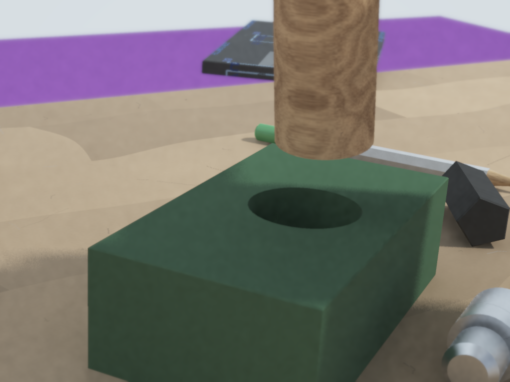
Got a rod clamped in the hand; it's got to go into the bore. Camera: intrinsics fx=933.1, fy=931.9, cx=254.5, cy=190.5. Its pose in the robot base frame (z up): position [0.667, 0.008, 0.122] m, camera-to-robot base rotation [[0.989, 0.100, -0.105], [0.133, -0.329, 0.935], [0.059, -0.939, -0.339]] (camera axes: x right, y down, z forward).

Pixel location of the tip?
x=324, y=138

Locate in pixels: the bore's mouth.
x=305, y=207

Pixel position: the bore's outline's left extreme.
x=248, y=202

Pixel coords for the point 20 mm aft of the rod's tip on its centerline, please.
x=325, y=66

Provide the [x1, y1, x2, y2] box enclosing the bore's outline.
[247, 187, 362, 228]

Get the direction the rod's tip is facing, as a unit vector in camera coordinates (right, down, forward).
[0.02, 0.89, 0.46]

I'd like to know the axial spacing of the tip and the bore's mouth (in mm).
19.6

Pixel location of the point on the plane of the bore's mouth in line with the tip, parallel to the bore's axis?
x=318, y=208

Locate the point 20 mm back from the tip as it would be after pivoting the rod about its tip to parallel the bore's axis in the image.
x=330, y=64

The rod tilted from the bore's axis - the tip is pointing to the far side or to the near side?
far side

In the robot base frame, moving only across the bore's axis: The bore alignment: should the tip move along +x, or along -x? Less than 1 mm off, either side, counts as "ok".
-x

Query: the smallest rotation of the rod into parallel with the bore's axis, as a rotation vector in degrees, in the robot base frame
[-8, 3, 0]

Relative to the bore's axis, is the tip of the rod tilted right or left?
right

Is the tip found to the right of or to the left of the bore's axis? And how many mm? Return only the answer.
3.5 mm right

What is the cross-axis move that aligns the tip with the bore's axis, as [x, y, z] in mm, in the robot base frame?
[-3.5, -0.2, 0.0]

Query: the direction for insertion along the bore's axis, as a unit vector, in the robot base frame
[0.00, 0.00, -1.00]
